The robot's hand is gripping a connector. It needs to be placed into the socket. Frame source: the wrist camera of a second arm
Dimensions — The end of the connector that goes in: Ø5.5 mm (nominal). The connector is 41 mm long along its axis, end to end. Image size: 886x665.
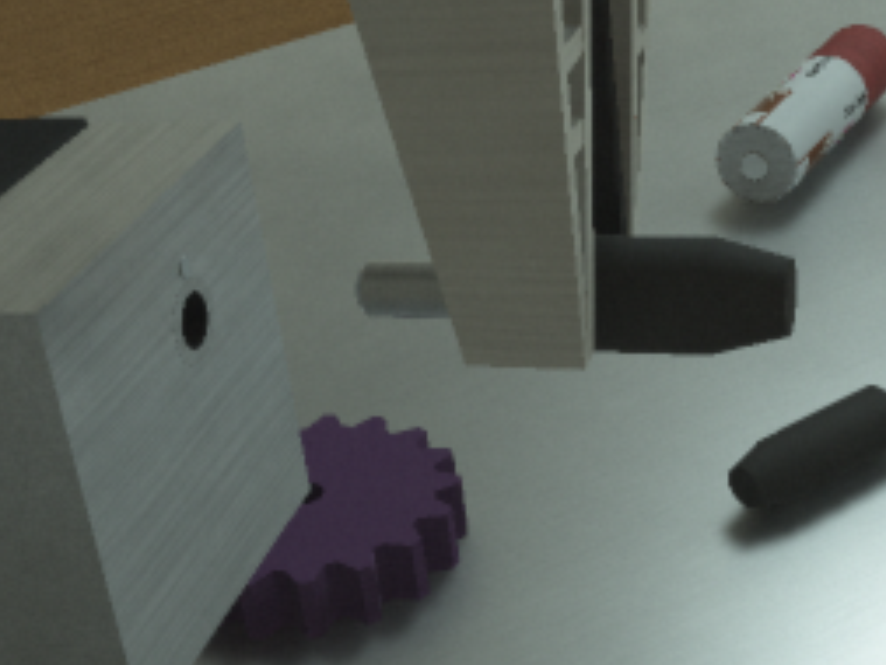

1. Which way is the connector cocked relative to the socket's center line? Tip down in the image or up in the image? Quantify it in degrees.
0°

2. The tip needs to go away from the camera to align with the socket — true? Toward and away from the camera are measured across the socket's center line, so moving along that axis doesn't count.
No

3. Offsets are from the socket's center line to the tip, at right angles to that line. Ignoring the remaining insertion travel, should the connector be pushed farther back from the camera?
No.

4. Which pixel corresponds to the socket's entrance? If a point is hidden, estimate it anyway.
[194, 320]

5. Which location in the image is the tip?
[362, 288]

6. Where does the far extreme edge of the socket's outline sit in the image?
[207, 320]

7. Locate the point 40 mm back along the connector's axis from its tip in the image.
[779, 297]

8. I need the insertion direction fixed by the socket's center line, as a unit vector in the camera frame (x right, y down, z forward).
[-0.93, -0.05, 0.37]

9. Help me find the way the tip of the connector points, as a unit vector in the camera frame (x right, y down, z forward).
[-0.93, -0.05, 0.37]

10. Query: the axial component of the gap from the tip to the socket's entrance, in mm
16.1 mm

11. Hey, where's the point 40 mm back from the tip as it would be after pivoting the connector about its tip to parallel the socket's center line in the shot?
[779, 297]

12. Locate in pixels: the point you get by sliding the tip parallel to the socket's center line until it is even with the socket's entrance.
[214, 285]
